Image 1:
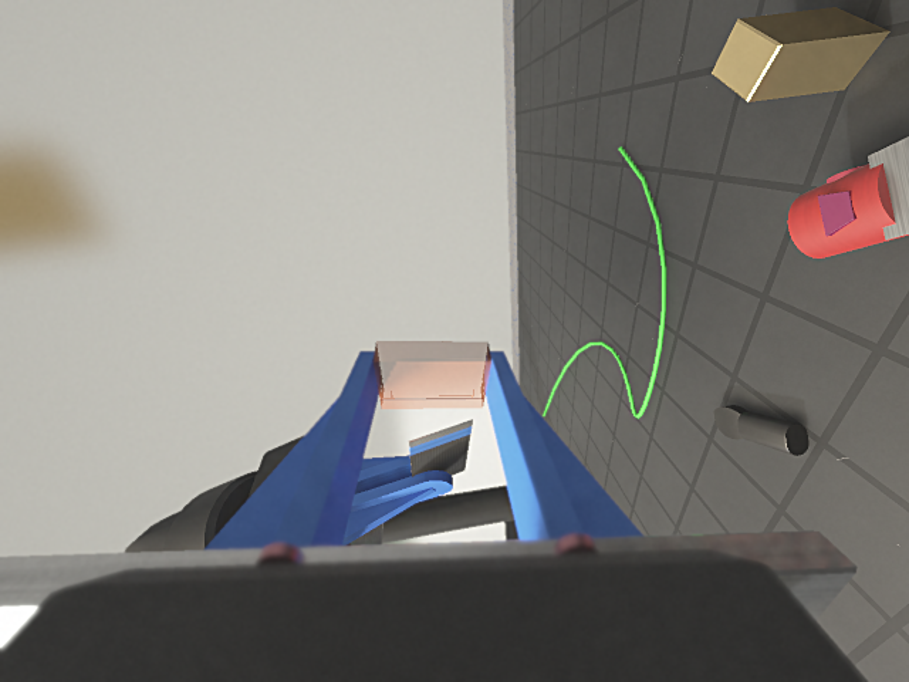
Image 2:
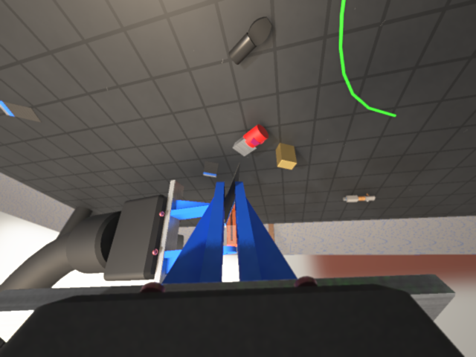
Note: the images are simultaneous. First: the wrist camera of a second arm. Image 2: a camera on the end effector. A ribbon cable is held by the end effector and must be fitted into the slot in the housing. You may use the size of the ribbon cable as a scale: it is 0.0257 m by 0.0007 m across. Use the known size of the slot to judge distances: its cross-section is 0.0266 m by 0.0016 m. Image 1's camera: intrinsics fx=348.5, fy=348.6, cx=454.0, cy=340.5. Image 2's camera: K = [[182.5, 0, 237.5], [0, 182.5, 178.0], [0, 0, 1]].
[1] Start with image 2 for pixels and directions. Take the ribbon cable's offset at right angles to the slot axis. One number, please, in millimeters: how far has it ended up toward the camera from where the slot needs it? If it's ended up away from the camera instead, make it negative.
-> -3 mm
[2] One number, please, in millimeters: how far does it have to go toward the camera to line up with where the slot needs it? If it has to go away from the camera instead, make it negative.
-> +3 mm
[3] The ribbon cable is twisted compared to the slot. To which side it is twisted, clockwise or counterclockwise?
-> Clockwise
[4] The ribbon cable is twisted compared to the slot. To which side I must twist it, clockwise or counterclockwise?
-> Counterclockwise
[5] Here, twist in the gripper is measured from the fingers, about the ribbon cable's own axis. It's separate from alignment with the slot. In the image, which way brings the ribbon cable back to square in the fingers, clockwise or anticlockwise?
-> anticlockwise
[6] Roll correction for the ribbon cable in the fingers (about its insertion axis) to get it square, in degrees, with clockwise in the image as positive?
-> -20.4°
